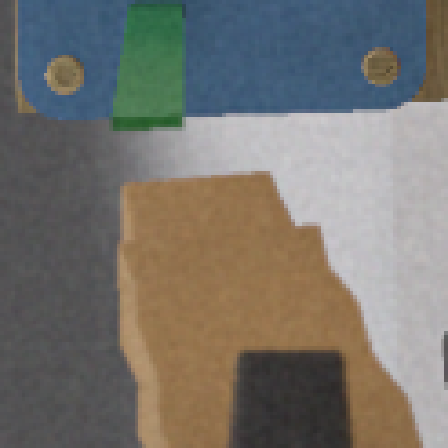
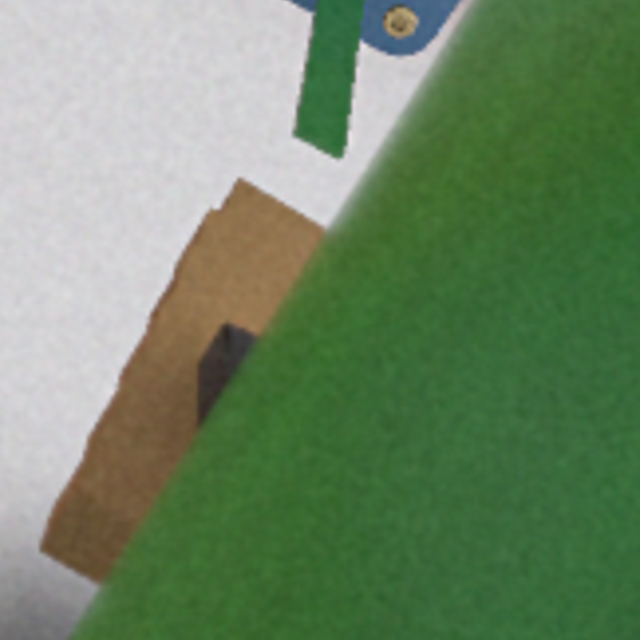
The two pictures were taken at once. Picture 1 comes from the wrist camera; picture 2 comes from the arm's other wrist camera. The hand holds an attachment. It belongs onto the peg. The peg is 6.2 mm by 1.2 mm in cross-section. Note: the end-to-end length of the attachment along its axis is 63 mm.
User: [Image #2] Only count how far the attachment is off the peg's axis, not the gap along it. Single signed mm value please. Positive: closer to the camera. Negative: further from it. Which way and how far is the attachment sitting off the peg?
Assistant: 2

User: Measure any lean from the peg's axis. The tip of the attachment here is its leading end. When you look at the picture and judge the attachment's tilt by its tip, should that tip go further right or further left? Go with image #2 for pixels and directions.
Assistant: The tip should go further left.

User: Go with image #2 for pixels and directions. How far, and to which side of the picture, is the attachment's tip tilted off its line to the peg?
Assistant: 5° to the right

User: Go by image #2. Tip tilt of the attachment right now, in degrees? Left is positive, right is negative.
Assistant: -5°

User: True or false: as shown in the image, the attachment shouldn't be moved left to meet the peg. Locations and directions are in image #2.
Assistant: True

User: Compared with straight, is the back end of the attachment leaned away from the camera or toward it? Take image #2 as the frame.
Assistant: Toward the camera

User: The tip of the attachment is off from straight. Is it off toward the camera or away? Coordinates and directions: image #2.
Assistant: away
